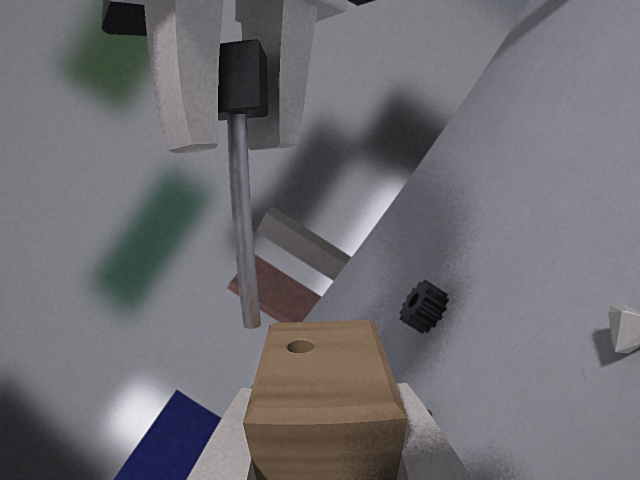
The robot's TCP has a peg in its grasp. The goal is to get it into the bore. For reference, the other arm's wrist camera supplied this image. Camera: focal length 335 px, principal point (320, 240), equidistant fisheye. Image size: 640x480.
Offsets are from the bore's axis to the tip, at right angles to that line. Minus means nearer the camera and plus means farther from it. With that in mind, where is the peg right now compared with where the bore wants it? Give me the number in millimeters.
+10.2 mm
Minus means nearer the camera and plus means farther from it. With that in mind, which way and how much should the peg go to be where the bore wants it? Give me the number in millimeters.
-10.2 mm
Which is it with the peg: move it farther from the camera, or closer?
Move it closer to the camera, 10.2 mm.
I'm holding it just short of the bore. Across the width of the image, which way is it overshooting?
To the left.
